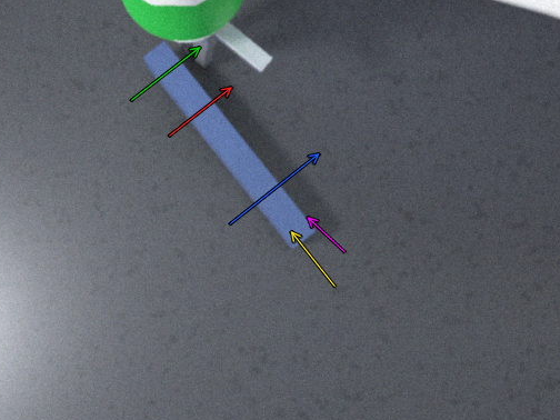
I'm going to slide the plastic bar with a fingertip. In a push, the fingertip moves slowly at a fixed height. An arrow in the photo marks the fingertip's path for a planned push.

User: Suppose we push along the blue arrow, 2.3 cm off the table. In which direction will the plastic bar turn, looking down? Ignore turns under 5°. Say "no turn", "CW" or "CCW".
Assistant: CCW

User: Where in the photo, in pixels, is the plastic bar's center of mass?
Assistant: (228, 146)

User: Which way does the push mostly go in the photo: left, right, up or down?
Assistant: right
